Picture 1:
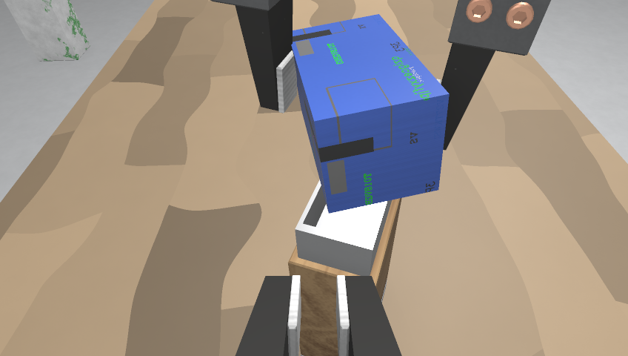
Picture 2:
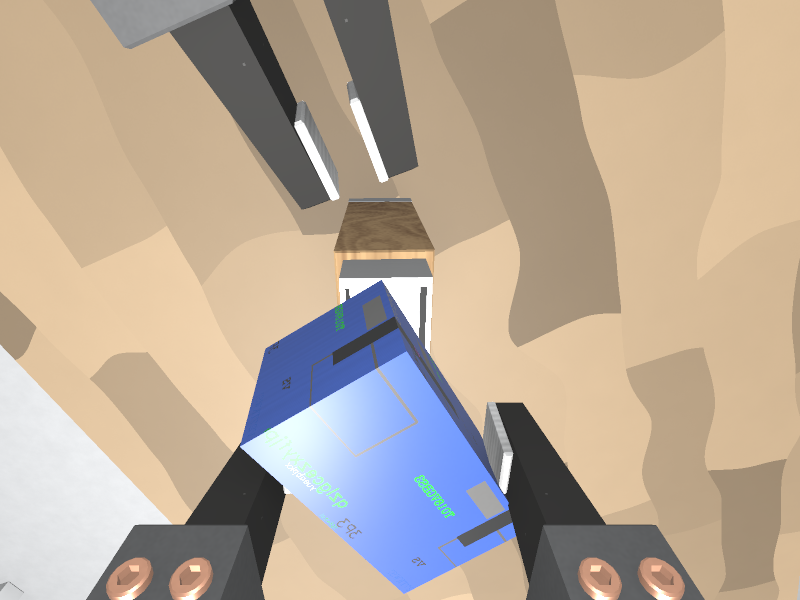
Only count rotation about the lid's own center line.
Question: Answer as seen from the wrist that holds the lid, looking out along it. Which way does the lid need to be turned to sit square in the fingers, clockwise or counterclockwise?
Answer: Clockwise
